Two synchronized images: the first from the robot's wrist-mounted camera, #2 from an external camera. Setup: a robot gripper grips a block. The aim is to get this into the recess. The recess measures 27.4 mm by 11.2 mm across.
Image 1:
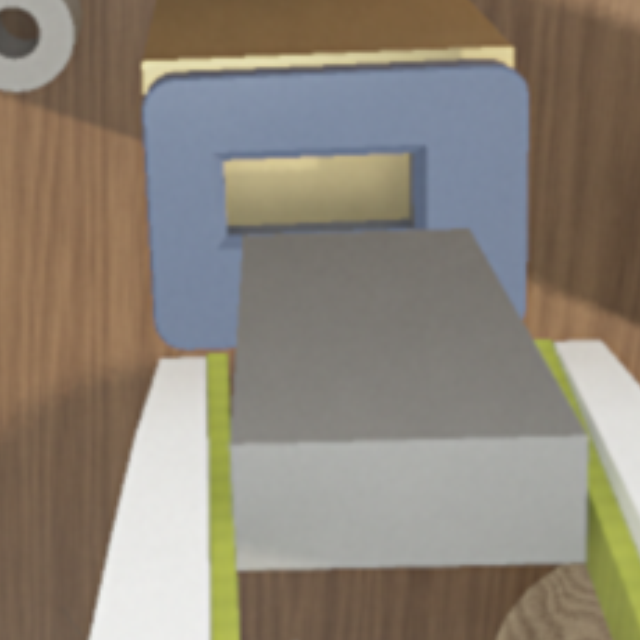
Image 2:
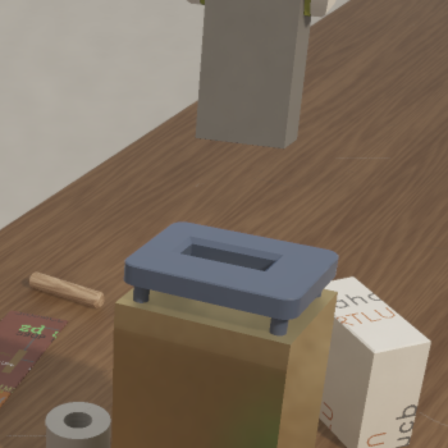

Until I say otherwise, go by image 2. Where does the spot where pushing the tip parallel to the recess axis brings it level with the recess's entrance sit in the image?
(232,254)
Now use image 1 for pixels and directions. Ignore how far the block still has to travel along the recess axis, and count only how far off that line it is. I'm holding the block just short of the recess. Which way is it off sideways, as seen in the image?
Right.
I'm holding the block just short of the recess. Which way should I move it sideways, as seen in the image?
Left.
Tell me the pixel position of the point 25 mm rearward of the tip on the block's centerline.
(373,347)
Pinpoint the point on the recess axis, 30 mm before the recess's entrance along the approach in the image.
(337,260)
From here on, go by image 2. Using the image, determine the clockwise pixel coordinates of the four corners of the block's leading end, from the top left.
(195,138), (209,129), (296,139), (284,148)
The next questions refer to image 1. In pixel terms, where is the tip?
(356,273)
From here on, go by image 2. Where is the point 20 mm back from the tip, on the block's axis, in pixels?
(252,67)
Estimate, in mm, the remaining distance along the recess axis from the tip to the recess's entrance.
36 mm
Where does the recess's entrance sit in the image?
(226,253)
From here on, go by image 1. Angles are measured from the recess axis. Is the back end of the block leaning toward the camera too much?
Yes
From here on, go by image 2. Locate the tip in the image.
(245,138)
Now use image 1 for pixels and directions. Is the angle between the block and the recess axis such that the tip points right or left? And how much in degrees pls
Right, 1°
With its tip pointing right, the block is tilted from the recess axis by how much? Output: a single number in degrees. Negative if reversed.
1
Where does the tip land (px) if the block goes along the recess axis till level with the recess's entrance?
(332,196)
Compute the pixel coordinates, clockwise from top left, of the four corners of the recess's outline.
(223,163), (415,155), (415,230), (226,238)
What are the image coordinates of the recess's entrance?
(320,197)
